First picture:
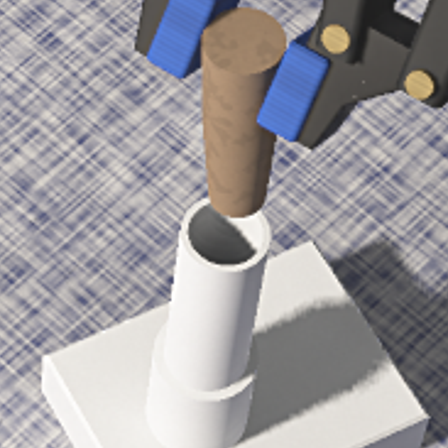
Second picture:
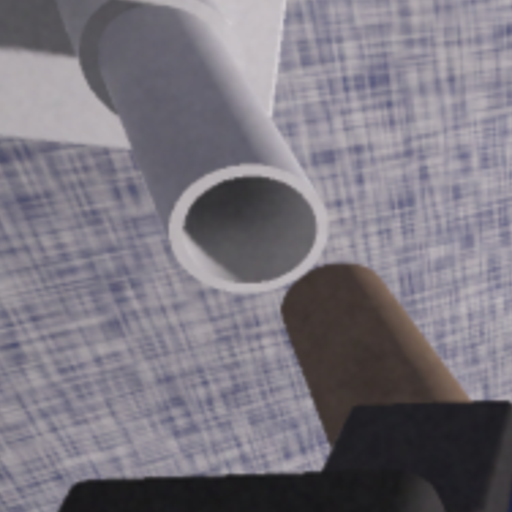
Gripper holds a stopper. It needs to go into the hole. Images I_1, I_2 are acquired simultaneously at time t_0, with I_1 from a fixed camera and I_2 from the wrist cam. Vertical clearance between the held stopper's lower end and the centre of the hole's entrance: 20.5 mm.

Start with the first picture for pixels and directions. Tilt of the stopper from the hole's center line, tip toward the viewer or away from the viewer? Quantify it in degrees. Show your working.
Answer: If it were straight, the stopper would be seen about 32° from end-on
It's seen about 34° from end-on
Its rear end leans 34 - 32 = 2° away from the viewer, so its tip points toward the viewer
So: Toward, 2°
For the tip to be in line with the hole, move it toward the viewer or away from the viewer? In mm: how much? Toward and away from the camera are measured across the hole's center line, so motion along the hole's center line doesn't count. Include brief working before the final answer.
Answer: The first picture: tip at [237, 194], hole at [225, 233]
The second picture: tip at [335, 304], hole at [252, 231]
Let g be the gap along the axis, d the offset away from the first picture's camera, and s the offset to the right in the first picture
s ≈ 0.9 mm
In the first picture it looks 6.9 mm out along the axis: 0.52 g + 0.85 d = 6.9
In the second picture it looks 3.7 mm across the axis (right is positive): -0.91 d - 0.42 s = 3.7
Solving: g = 20.6 mm, d = -4.5 mm
So: Away, 4.5 mm
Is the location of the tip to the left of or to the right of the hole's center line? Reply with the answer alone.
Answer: Right
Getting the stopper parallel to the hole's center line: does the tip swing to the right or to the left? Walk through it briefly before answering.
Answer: Tip at [237, 194]
30 mm back along its center line: [241, 90]
If it were straight, that would be at [253, 97]
The difference has a component of 12.2 px to the left
At about 6.15 px/mm, that's 12.2 / 6.15 = 2.0 mm
Its rear end leans asin(2.0 / 30) = 4° that way, so its tip points to the right
So: Left
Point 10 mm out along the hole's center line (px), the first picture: [230, 203]
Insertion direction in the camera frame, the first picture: [0.01, 0.57, 0.82]
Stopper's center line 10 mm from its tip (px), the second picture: [372, 371]
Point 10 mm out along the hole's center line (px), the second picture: [277, 281]
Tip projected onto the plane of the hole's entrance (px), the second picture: [276, 199]
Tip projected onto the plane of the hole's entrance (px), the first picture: [227, 255]
